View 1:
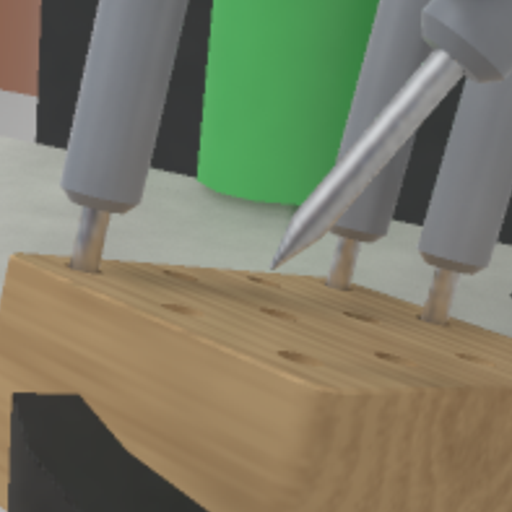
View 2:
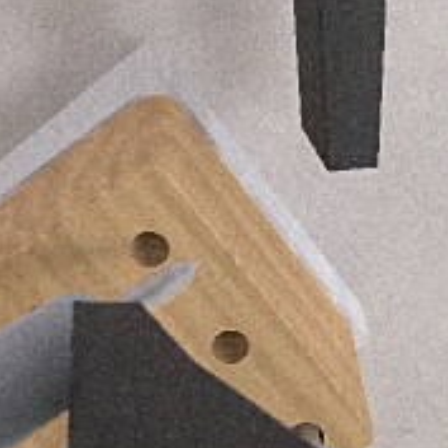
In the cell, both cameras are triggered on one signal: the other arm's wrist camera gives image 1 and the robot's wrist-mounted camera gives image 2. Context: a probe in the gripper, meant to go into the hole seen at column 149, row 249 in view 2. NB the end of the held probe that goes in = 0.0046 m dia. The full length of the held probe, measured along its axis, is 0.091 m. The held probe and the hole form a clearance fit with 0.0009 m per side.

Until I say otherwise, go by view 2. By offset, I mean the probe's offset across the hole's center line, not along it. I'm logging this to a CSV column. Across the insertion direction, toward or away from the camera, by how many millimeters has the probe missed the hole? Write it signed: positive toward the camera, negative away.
3.1

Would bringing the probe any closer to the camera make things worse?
Yes

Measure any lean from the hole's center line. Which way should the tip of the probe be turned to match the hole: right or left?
Left

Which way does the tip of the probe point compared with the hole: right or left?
Right

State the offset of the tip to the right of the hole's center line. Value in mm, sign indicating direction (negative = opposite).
7.6

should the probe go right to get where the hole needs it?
no

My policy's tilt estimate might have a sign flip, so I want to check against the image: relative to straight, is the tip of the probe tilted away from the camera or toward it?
The tip is tilted away from the camera.

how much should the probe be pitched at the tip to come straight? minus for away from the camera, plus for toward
+4.7°
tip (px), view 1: (271, 268)
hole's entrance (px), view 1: (300, 358)
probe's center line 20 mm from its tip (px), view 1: (378, 144)
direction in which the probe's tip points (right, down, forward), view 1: [-0.62, 0.74, 0.26]
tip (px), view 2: (196, 264)
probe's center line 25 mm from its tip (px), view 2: (117, 315)
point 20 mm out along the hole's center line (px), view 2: (143, 305)
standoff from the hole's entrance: 11.1 mm
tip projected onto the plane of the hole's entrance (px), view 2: (197, 235)
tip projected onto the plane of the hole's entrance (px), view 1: (249, 352)

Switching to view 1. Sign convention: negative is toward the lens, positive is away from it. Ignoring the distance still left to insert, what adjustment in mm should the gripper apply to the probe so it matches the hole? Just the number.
4.7
